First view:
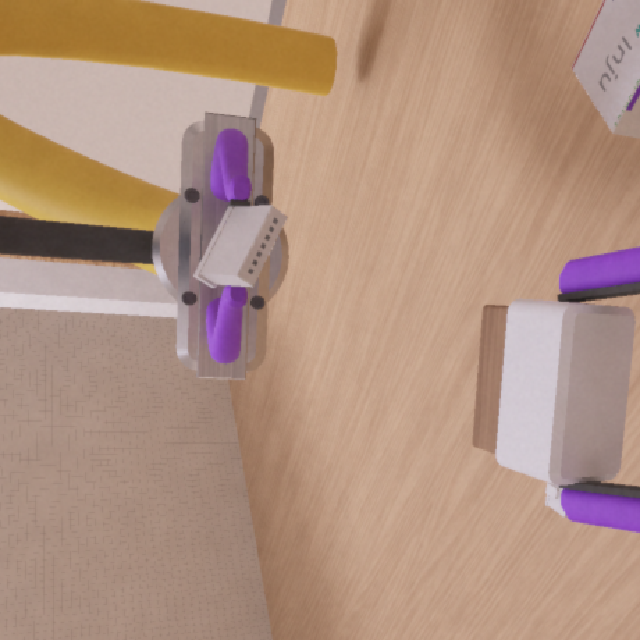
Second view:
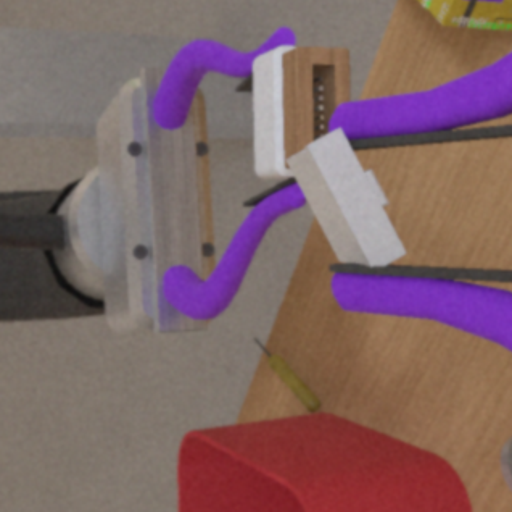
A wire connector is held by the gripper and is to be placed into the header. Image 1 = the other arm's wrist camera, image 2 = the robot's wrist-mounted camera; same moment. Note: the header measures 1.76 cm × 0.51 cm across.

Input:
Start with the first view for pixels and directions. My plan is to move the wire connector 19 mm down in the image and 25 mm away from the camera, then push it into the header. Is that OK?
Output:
Not yet. Tilt the wire connector's back end 9 degrees away from the camera, pivoting on its leading end. Twist it 27 degrees clockwise, as seen from its back end. Then make that move, and push it straight in.
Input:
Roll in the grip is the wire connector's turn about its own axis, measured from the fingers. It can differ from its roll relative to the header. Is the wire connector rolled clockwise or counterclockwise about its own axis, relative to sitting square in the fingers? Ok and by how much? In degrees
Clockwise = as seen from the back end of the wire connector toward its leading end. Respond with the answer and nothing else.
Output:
Counterclockwise, 27 degrees
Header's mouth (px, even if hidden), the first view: (504, 376)
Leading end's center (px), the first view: (263, 245)
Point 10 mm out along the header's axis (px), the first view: (471, 369)
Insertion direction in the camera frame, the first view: [0.57, 0.16, -0.81]
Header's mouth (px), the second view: (324, 107)
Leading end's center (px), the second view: (325, 203)
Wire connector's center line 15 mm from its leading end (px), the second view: (351, 200)
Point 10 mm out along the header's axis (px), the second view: (344, 101)
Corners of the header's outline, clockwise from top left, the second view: (312, 63), (334, 64), (336, 149), (313, 149)
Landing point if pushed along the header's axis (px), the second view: (218, 206)
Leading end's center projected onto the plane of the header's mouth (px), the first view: (396, 248)
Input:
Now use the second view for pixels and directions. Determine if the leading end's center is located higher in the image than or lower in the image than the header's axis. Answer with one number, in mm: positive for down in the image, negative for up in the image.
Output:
16
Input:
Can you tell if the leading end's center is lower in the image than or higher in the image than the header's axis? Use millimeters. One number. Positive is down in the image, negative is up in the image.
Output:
16
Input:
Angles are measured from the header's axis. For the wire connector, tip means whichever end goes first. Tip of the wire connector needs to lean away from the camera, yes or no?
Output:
No
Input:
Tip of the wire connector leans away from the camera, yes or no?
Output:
Yes
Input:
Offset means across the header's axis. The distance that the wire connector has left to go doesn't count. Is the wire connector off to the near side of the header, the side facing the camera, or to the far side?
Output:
near
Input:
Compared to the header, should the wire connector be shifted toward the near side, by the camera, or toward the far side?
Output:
Toward the far side, 26 mm.
